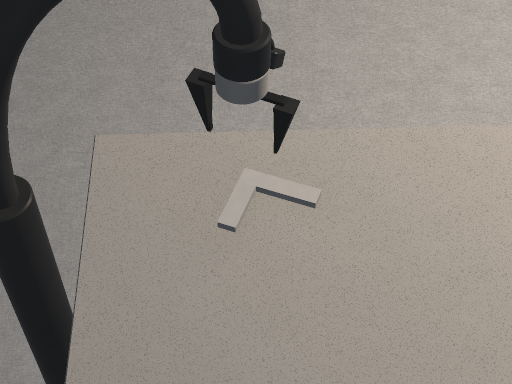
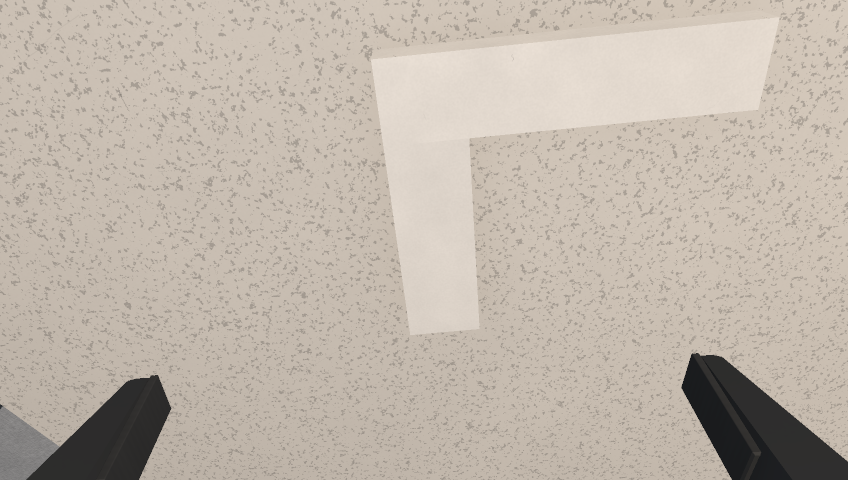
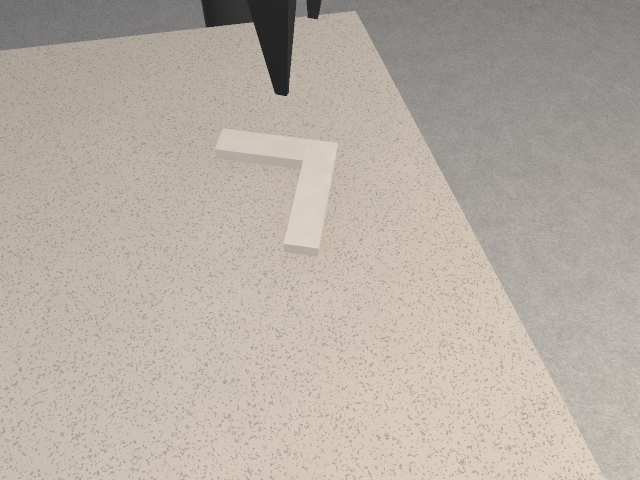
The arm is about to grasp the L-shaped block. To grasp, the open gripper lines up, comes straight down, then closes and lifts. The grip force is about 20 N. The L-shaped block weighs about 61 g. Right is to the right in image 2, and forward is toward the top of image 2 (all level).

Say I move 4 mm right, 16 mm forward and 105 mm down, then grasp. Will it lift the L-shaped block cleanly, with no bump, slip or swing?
No.

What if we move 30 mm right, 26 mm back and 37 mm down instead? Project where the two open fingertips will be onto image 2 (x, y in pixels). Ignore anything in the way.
[355, 352] and [714, 337]
